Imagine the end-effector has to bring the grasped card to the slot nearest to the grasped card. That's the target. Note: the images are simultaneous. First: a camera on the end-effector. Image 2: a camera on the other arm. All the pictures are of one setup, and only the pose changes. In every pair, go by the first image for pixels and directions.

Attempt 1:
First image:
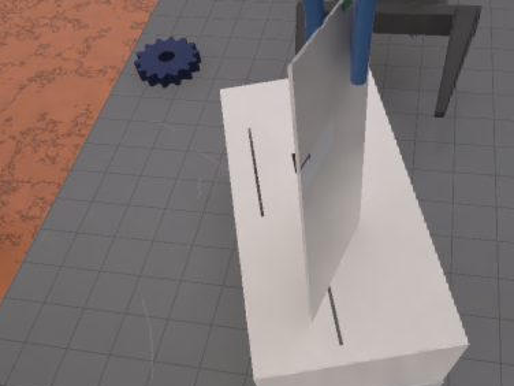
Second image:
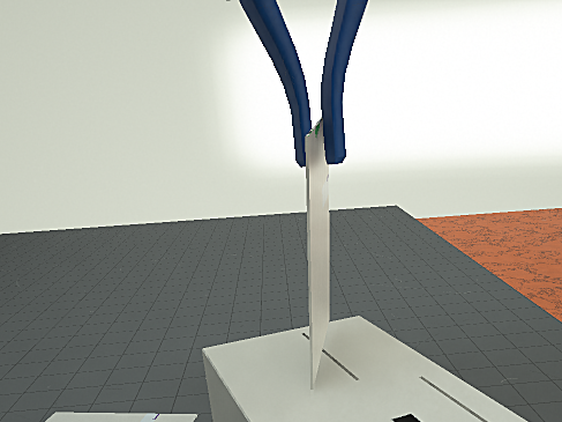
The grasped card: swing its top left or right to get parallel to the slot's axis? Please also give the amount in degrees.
1° right

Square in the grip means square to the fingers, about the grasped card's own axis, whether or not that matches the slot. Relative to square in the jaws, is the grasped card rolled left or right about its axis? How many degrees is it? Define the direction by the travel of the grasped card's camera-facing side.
20° left

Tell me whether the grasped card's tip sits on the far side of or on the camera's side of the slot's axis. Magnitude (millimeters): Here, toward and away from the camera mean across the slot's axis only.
4 mm to the far side

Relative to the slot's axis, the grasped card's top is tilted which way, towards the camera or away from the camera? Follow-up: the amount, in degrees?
8° away

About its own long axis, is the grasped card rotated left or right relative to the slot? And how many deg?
31° left

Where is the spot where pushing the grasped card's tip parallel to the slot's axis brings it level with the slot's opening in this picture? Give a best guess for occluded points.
x=336, y=272

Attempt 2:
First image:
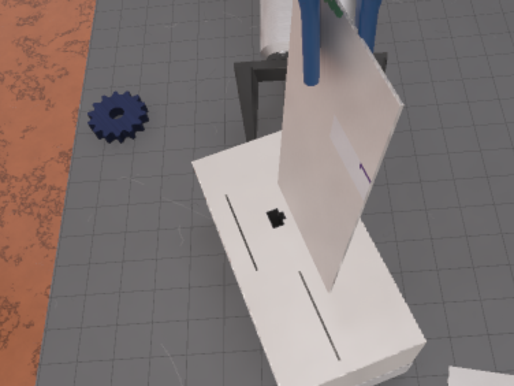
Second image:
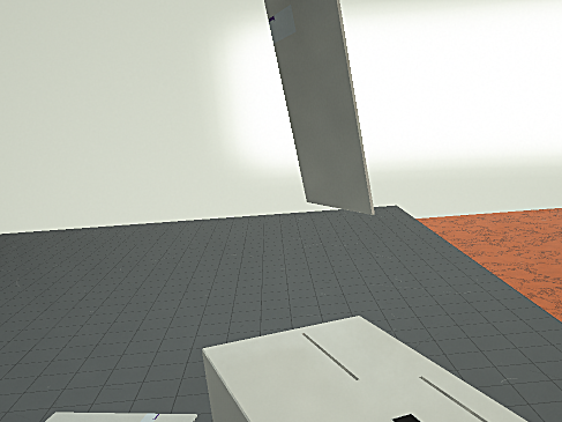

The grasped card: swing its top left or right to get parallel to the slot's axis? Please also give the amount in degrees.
8° left

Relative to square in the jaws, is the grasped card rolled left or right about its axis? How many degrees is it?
24° right

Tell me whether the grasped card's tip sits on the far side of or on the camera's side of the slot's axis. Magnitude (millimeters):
9 mm to the far side

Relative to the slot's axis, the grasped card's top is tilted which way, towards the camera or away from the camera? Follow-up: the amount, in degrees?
1° away

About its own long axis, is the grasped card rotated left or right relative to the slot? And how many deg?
0°

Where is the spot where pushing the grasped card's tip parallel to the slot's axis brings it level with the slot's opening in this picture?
x=306, y=298

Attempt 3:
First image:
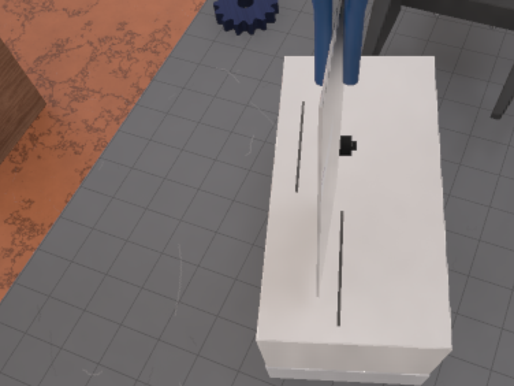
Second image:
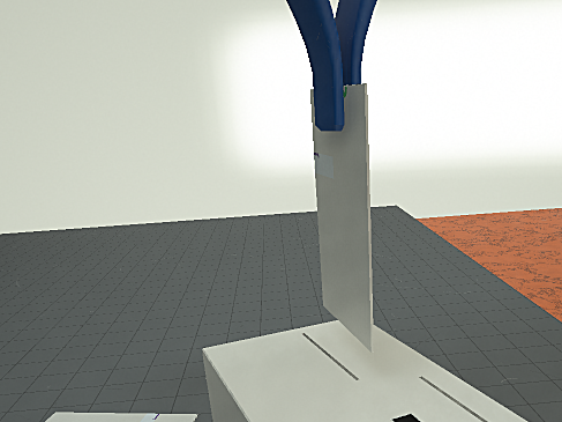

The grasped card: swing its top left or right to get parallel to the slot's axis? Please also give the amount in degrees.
0°

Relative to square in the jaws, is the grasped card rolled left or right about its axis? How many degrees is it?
7° left

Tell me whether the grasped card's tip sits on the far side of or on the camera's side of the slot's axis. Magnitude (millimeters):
6 mm to the far side

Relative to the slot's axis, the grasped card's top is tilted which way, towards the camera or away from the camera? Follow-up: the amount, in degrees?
1° away

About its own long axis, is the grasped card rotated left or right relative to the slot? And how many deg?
6° left

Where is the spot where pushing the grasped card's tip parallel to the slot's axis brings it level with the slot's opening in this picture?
x=326, y=253

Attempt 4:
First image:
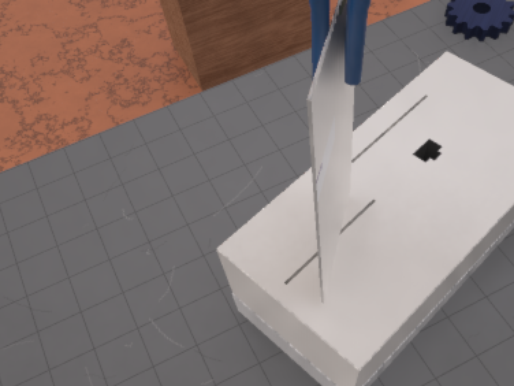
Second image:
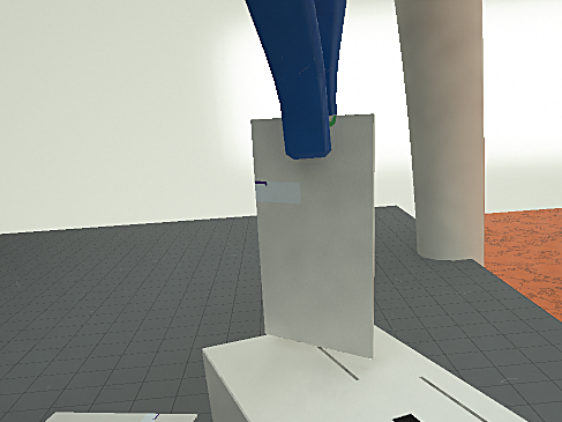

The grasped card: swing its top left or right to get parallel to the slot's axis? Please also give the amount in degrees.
2° right

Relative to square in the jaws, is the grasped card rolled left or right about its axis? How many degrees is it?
11° left

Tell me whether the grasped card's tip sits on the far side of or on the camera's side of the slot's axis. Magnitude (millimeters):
4 mm to the camera's side

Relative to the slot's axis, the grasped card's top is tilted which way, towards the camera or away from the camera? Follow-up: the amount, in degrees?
1° away

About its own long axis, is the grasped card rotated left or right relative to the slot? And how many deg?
30° right

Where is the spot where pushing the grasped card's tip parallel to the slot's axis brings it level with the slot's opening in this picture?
x=336, y=248
